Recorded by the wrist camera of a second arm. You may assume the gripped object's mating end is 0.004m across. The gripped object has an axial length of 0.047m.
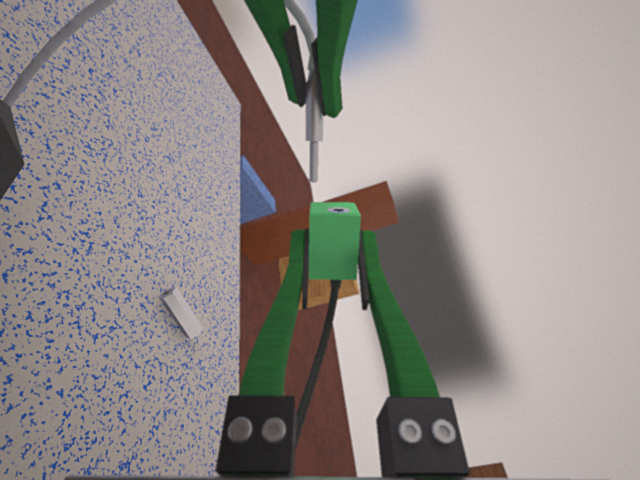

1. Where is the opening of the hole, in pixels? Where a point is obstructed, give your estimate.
[338, 210]
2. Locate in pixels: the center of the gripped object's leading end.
[313, 181]
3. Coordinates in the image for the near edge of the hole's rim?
[338, 211]
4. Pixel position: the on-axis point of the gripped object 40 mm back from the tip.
[315, 86]
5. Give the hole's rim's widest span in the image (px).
11 px
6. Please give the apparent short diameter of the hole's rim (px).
3 px
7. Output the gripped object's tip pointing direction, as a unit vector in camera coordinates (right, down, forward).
[-0.02, 0.95, 0.31]
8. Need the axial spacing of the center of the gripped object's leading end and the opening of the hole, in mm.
6.3 mm
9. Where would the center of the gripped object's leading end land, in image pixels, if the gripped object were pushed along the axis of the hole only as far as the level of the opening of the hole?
[313, 195]
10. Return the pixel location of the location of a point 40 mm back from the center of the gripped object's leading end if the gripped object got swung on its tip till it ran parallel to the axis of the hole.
[315, 86]
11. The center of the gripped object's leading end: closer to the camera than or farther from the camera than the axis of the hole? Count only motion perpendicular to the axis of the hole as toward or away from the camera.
farther
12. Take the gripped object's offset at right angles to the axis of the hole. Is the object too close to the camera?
No.
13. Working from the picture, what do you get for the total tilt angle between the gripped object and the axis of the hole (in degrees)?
0°
